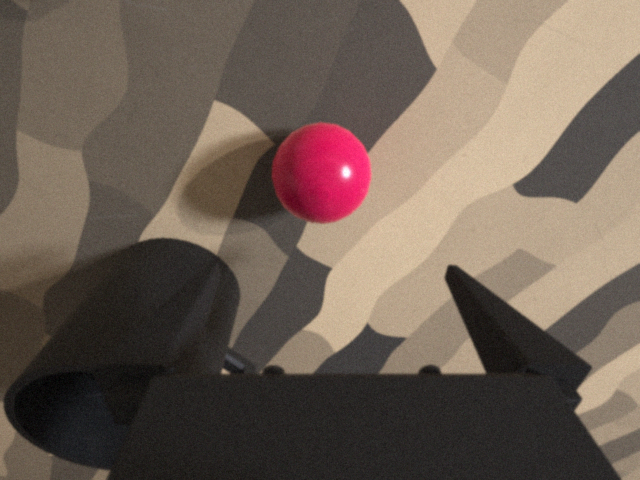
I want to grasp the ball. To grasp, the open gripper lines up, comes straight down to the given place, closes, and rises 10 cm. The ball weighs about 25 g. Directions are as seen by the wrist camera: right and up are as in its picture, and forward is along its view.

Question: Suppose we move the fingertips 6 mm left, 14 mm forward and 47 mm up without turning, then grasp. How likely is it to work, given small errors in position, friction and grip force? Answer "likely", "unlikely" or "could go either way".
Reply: could go either way
